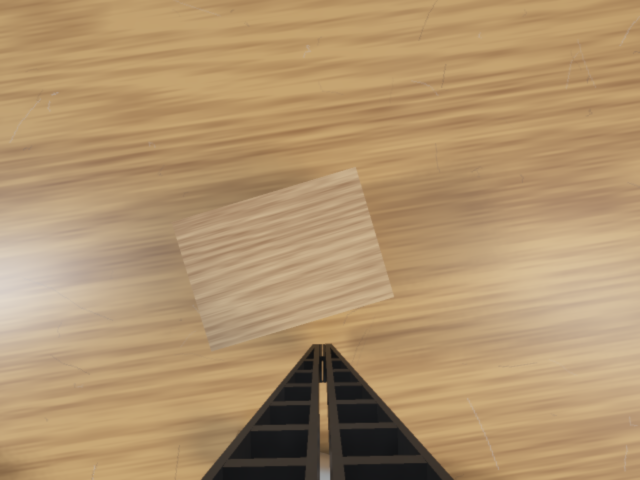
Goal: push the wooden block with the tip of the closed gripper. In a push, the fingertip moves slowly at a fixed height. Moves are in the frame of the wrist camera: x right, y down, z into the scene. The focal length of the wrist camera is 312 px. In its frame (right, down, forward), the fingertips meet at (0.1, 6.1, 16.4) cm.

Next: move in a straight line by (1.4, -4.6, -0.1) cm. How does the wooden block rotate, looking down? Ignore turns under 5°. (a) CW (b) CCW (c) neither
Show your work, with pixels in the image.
The push goes from (322, 355) to (348, 268).
In the image, it goes mostly up.
The center of mass is at (289, 255).
The push's line passes right of the center of mass.
Pushing up, right of the center of mass, turns it counterclockwise.
Answer: b

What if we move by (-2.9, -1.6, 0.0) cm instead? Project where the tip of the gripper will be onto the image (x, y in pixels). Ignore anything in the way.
(266, 325)
